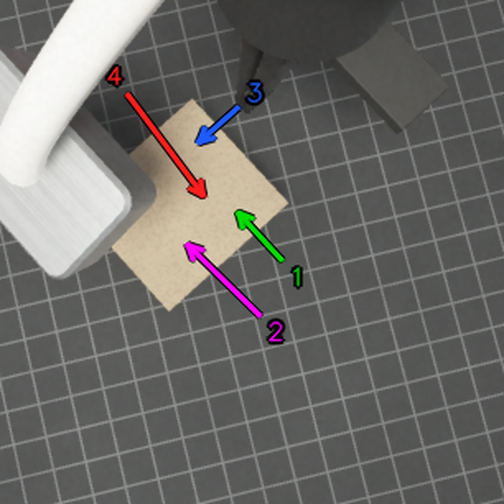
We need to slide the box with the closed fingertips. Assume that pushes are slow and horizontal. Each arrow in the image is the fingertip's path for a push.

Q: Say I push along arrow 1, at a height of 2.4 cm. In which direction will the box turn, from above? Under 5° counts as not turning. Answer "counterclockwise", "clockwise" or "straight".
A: counterclockwise
